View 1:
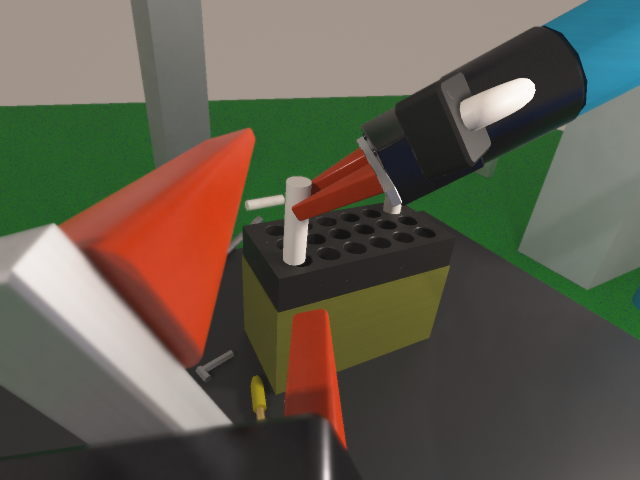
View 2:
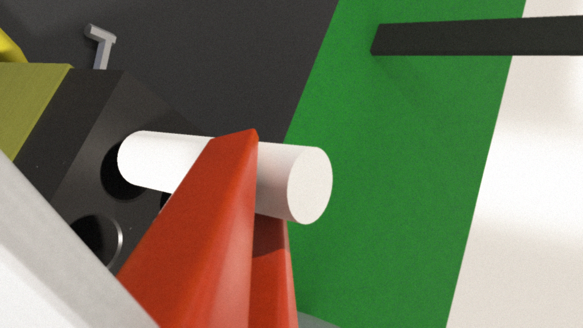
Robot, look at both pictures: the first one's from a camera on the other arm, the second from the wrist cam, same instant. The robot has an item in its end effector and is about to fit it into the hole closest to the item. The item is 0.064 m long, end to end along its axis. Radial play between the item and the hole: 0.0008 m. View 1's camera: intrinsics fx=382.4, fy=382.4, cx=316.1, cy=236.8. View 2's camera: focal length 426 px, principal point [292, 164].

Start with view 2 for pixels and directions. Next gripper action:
Swing the item's tail end 3° away from the camera, pivoting on its tip. Move the item 4.6 mm down in the image and 2.0 mm toward the camera. Then push it straight in.
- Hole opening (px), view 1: [300, 259]
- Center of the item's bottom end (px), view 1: [293, 259]
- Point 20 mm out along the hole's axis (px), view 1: [301, 236]
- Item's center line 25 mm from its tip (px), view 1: [295, 231]
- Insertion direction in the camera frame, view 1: [-0.07, 0.87, 0.49]
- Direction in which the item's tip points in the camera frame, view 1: [-0.08, 0.83, 0.55]
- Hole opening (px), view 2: [130, 170]
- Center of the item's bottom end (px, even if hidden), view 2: [141, 157]
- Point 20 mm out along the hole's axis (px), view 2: [174, 181]
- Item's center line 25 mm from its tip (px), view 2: [193, 166]
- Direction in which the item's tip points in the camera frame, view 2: [-0.79, -0.10, 0.61]
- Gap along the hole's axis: 0.7 mm
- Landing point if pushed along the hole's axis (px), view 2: [140, 157]
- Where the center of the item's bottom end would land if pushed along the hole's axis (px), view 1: [293, 260]
